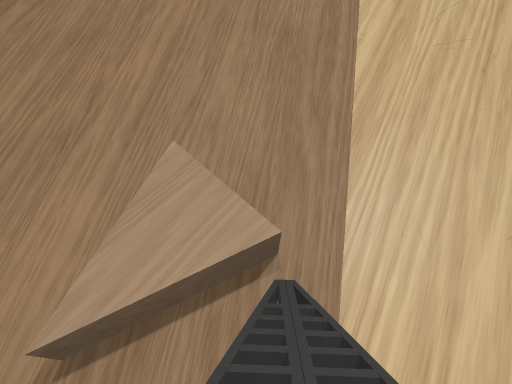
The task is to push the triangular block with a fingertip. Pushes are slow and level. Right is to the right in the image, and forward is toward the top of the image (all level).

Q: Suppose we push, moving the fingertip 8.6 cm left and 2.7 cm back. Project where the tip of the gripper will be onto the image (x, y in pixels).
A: (30, 368)

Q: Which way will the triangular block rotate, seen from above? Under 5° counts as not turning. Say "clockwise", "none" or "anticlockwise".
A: none

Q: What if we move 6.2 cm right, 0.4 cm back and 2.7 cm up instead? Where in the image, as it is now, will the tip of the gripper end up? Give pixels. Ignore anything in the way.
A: (498, 277)

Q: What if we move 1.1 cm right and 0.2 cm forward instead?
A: (313, 280)
